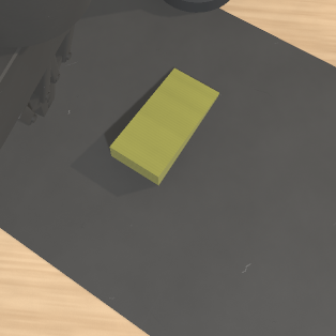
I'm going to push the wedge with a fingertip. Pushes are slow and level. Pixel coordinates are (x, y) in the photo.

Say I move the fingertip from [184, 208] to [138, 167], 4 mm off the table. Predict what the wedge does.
It slides, and turns clockwise by about 25° (seen from above).
